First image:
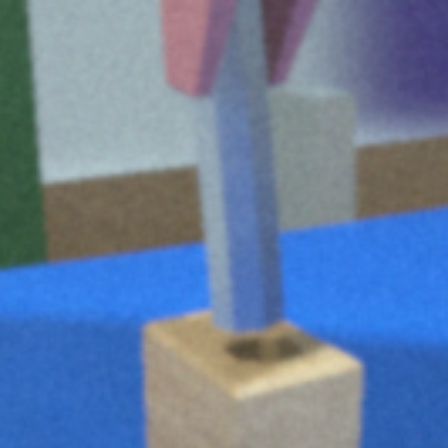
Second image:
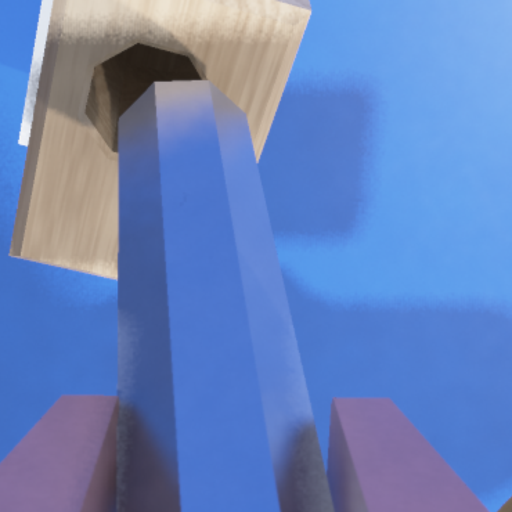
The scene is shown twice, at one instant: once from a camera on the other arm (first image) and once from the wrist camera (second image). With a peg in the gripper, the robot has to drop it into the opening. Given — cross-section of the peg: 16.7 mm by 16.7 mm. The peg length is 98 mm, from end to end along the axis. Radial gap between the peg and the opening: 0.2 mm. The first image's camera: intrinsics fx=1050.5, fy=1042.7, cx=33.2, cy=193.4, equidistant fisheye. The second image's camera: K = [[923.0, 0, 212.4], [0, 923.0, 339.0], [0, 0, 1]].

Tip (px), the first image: (249, 316)
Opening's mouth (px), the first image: (264, 346)
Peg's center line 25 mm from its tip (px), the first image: (241, 215)
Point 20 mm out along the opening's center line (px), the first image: (263, 267)
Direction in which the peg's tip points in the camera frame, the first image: [0.14, 0.95, 0.26]
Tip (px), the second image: (183, 139)
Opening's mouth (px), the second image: (148, 108)
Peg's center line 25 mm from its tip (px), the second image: (194, 246)
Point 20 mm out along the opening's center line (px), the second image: (140, 181)
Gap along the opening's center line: 9.1 mm
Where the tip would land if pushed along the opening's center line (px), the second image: (184, 108)
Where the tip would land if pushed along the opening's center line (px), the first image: (249, 352)
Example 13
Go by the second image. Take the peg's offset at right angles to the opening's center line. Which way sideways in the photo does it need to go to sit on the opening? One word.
left
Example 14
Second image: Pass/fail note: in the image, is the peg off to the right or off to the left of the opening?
Off to the right
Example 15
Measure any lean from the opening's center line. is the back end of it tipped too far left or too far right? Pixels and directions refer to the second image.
right
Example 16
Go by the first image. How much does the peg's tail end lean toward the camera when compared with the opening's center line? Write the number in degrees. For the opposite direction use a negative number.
3
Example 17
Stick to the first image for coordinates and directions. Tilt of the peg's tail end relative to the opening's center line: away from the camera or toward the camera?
Toward
